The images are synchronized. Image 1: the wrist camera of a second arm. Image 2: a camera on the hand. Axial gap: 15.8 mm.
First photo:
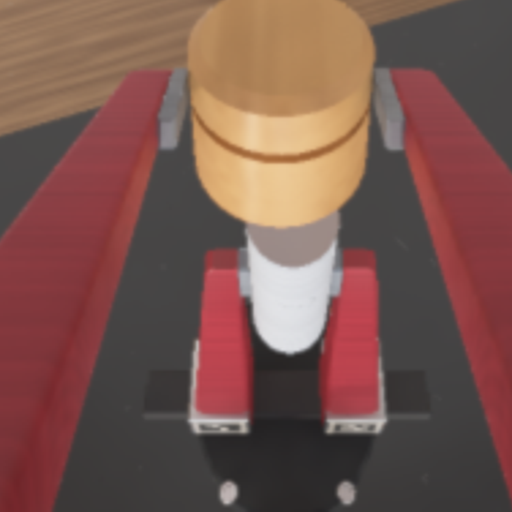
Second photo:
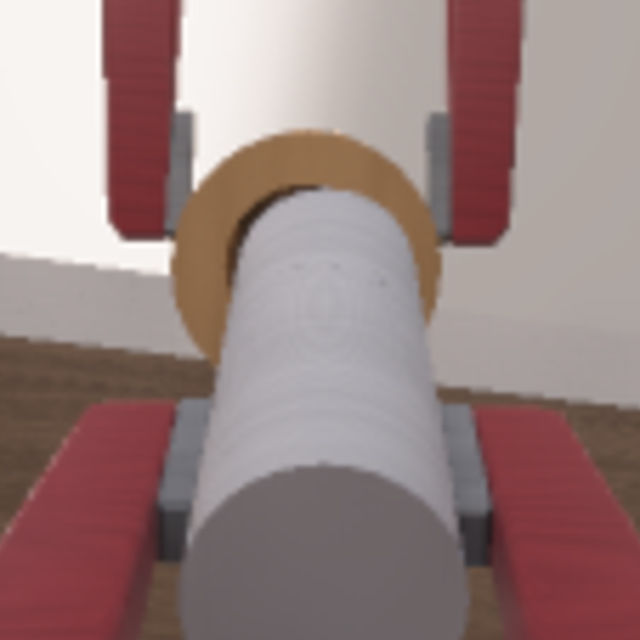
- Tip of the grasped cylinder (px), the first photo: (292, 216)
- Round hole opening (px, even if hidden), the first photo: (280, 148)
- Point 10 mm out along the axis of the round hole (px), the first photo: (280, 189)
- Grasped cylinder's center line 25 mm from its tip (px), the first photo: (290, 267)
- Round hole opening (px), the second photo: (306, 265)
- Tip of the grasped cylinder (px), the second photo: (326, 274)
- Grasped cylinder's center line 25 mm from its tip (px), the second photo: (325, 395)
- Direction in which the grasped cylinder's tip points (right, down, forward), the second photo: [0.00, -0.15, 0.99]
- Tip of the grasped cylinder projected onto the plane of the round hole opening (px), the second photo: (326, 257)
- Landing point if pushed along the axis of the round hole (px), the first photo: (293, 152)
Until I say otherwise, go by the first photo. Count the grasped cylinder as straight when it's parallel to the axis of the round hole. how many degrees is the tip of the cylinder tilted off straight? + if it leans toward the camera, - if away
+14°
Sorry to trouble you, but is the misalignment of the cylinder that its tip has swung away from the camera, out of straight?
No
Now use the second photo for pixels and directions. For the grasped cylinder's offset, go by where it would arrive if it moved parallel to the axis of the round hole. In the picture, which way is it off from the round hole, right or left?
right
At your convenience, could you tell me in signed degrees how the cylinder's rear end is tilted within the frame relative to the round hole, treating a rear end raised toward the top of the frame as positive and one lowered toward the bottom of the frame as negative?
-14°
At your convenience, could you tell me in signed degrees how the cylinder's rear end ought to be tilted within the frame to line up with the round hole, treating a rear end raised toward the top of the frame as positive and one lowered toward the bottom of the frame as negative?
+14°
